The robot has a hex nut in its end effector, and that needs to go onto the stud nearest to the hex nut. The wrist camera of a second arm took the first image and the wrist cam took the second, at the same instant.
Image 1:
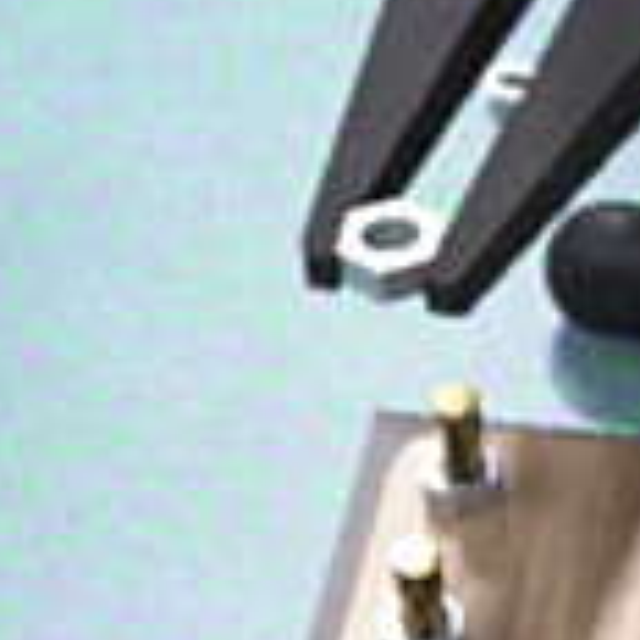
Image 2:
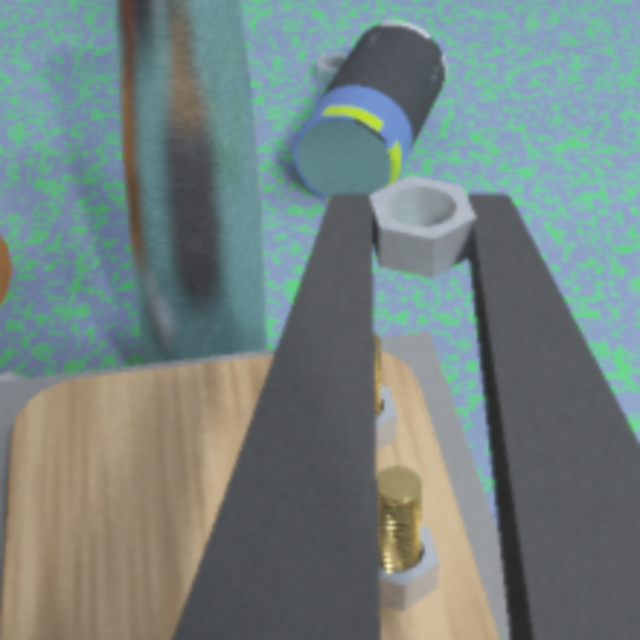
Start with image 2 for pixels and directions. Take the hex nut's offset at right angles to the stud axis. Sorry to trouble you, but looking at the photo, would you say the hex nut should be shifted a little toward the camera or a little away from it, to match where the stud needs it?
away
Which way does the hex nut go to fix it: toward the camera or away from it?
Away from the camera, 4.2 mm.
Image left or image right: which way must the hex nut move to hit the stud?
Image left
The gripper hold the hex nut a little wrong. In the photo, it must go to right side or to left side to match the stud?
Left side
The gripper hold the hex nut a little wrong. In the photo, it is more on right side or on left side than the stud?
Right side
